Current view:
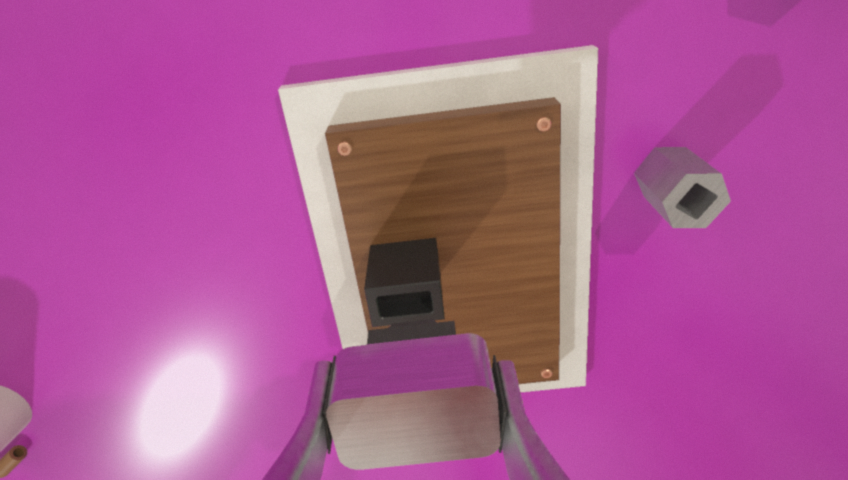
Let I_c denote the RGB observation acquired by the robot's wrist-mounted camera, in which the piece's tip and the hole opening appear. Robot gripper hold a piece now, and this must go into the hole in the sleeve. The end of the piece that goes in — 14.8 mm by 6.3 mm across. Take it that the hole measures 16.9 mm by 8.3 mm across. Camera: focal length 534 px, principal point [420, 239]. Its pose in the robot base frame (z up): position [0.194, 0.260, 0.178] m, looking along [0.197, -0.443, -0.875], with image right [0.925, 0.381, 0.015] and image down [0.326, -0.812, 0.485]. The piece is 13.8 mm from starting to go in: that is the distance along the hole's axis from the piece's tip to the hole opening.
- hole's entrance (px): [405, 305]
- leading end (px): [413, 327]
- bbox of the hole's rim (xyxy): [376, 291, 433, 318]
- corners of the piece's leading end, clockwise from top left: [392, 323], [432, 319], [434, 332], [395, 336]
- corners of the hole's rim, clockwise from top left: [376, 297], [430, 291], [433, 313], [380, 318]
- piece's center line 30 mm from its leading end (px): [414, 406]
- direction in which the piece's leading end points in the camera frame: [-0.02, -0.48, 0.87]
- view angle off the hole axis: 36 degrees
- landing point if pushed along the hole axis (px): [413, 300]
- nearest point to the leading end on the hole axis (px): [404, 333]
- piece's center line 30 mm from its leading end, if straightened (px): [414, 406]
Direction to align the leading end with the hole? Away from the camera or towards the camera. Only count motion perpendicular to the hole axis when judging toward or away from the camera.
away
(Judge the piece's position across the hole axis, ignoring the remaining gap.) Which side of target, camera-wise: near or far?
Near.
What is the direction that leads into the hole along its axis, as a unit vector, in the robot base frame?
[0.00, 0.00, -1.00]
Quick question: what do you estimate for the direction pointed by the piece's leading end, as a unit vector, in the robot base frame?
[-0.01, 0.00, -1.00]
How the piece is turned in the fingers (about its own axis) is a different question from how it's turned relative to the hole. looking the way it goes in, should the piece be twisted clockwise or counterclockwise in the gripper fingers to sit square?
clockwise
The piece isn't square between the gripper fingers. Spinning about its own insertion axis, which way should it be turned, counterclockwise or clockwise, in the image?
clockwise
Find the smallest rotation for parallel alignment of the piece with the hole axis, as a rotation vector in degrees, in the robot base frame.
[0, 0, 0]
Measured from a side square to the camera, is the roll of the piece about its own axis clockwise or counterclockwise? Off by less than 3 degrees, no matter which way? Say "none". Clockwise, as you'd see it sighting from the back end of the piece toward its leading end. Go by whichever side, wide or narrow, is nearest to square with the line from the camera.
counterclockwise
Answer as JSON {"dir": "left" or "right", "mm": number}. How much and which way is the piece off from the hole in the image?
{"dir": "right", "mm": 2.6}
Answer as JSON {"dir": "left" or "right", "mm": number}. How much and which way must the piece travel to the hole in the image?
{"dir": "left", "mm": 2.6}
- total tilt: 0 degrees
